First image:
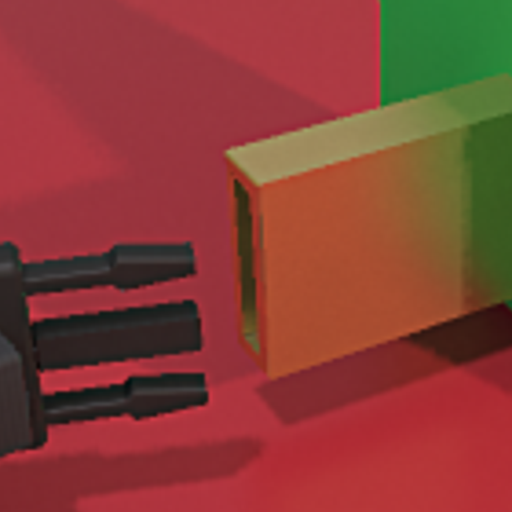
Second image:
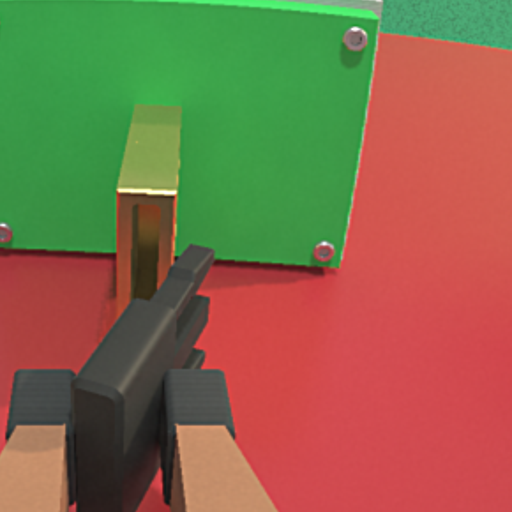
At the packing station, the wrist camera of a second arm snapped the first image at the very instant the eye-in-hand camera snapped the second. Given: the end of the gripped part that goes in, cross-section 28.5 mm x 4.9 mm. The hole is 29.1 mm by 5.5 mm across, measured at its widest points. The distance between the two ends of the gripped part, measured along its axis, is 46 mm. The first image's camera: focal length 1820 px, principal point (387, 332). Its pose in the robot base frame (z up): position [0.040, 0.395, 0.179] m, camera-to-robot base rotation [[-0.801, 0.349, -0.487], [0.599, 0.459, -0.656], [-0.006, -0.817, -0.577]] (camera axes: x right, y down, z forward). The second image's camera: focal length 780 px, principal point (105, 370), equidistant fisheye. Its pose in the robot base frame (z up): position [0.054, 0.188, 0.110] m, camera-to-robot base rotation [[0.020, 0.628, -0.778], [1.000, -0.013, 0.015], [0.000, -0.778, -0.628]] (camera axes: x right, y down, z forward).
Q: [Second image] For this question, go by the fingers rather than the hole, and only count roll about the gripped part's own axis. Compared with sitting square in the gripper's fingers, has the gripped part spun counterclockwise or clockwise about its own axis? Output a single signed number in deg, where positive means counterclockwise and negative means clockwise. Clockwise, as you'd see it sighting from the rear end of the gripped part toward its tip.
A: 0

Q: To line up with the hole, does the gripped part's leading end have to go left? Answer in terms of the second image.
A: Yes

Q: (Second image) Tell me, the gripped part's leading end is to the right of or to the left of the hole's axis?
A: Right

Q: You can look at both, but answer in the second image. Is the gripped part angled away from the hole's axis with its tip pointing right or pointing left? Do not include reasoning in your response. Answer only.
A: Right

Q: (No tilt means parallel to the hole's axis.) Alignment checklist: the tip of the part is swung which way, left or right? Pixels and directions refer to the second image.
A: right

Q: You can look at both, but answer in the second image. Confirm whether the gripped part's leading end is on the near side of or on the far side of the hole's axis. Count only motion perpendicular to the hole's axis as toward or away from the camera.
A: Near side

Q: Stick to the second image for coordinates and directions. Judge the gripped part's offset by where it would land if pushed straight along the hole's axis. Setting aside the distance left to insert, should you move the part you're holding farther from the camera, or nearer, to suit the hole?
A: Farther

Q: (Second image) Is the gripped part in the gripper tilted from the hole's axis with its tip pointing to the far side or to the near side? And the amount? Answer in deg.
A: 1 degree to the near side

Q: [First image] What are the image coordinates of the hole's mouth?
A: (246, 268)

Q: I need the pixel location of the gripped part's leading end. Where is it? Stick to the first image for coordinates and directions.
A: (200, 324)

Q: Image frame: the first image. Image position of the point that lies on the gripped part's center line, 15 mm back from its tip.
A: (95, 338)

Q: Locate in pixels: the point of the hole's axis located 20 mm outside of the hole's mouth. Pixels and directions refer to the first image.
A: (124, 306)

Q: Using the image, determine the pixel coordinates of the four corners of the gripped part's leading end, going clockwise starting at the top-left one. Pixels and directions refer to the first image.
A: (191, 240), (195, 259), (208, 405), (204, 385)

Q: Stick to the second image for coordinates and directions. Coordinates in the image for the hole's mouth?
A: (144, 269)

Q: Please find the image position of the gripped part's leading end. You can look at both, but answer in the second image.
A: (197, 305)

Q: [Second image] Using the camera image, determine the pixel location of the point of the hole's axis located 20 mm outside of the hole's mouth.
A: (137, 327)

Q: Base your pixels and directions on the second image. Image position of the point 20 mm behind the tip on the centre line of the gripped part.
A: (159, 367)

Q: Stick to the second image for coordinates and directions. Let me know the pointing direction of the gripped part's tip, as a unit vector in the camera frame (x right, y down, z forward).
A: [0.40, -0.58, 0.70]

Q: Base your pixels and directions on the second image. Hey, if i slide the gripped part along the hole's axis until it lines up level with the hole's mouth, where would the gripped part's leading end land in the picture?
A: (197, 270)

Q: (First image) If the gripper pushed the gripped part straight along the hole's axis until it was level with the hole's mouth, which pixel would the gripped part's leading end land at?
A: (279, 299)

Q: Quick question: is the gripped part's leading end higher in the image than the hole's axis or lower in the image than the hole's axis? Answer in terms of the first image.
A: Lower

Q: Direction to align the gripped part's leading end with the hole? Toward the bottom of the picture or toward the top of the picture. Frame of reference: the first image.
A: Up

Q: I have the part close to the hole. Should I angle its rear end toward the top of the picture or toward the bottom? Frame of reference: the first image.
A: Bottom
